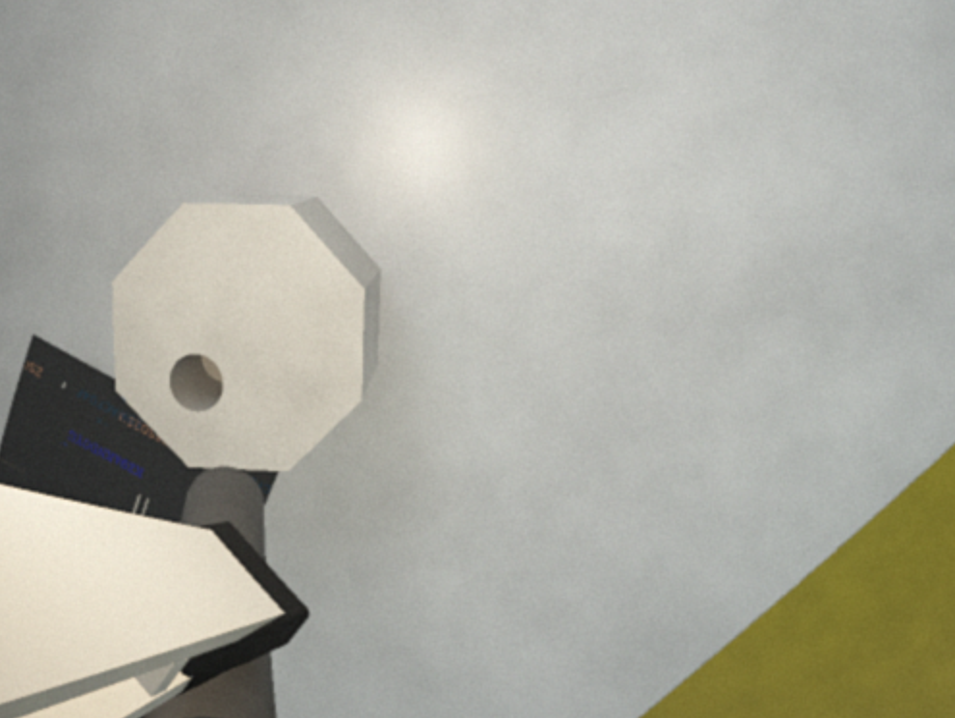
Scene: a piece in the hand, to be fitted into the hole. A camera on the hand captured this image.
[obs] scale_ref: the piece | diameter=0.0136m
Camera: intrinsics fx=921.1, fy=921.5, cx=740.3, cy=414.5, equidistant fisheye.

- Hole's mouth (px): (196, 382)
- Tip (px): (225, 505)
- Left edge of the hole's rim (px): (169, 385)
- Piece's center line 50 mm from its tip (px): (214, 636)
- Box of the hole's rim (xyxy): [169, 353, 223, 411]
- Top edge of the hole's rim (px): (192, 353)
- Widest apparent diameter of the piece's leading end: 80 px
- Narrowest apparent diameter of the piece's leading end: 77 px
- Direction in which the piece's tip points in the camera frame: [-0.48, -0.21, 0.85]
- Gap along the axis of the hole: 73.3 mm
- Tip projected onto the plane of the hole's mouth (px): (301, 389)
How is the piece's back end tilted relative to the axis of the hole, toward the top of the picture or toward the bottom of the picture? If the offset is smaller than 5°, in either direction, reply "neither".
neither
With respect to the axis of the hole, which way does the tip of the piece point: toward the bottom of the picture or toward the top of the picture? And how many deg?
Down, 2.8°
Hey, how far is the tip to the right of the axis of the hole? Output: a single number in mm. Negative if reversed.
27.0
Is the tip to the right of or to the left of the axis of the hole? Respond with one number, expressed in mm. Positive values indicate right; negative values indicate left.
27.0
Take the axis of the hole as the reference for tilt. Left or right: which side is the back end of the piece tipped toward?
Right
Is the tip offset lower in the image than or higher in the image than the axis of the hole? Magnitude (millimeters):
Lower, 4.0 mm
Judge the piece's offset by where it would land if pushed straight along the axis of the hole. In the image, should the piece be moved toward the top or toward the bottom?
Top
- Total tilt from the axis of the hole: 13.6°
